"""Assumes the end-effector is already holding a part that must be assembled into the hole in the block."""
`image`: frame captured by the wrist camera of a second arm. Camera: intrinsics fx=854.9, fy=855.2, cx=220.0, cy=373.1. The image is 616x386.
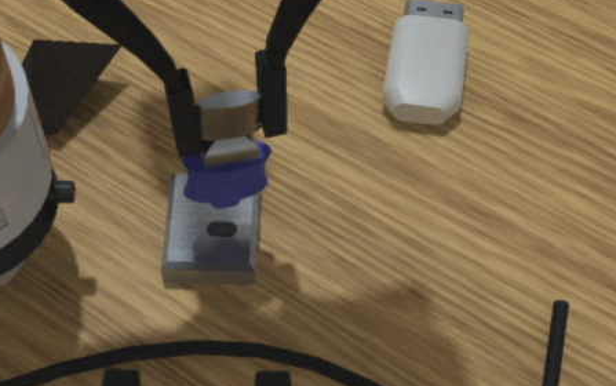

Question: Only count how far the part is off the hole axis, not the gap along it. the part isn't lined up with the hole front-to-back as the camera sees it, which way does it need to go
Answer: forward, toward the camera
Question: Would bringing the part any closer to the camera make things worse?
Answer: No
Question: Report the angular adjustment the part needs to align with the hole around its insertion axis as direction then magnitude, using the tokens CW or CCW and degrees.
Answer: CW 16
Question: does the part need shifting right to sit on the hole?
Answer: no
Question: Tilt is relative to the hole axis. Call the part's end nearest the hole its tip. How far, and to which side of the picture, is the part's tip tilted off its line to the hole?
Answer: 3° to the left
